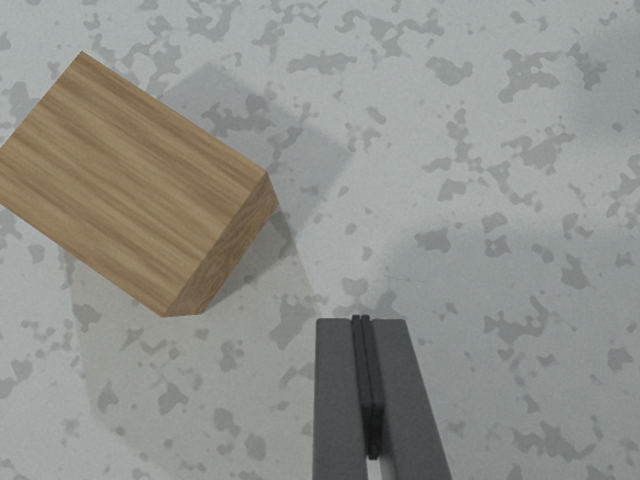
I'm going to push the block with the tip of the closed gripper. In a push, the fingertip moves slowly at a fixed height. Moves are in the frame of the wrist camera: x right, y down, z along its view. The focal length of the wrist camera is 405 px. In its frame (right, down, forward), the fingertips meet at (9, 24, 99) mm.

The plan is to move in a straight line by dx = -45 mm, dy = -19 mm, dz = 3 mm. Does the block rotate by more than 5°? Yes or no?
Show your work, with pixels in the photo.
The push goes from (358, 339) to (178, 261).
In the photo, it goes mostly left.
The center of mass is at (147, 194). Projected to the push's height, it's at (132, 185).
The push's line passes below the center of mass.
Pushing left, below the center of mass, turns it clockwise.
Answer: Yes
